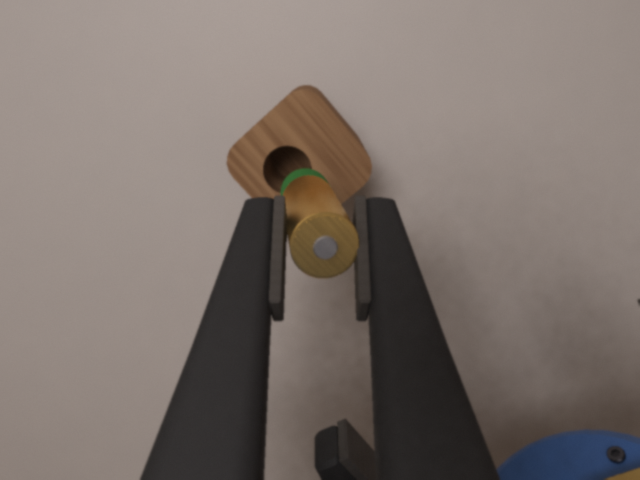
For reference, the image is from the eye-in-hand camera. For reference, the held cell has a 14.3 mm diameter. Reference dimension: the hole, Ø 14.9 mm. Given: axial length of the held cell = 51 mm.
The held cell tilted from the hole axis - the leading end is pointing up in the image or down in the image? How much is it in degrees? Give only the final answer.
0°
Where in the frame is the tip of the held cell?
[305, 192]
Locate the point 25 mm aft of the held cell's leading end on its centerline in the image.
[313, 214]
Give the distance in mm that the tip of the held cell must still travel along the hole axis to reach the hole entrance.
Unclear when looking along the axis: about 5 to 23 mm. A look from the side would help.
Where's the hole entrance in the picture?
[287, 170]
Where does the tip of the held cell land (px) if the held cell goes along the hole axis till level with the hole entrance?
[306, 186]
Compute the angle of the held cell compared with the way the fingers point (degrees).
43
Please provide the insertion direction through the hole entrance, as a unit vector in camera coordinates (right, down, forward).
[0.00, -0.31, 0.95]
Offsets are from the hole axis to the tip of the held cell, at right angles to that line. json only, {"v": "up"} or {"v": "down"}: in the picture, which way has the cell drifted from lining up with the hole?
{"v": "down"}
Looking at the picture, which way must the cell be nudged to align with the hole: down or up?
Up
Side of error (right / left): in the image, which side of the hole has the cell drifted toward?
Right
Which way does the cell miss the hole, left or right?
right
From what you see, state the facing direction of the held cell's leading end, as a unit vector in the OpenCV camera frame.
[-0.10, -0.30, 0.95]
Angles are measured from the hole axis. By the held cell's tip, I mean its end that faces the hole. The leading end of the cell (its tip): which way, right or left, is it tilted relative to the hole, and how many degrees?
Left, 6°
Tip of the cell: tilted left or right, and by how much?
Left by 6°
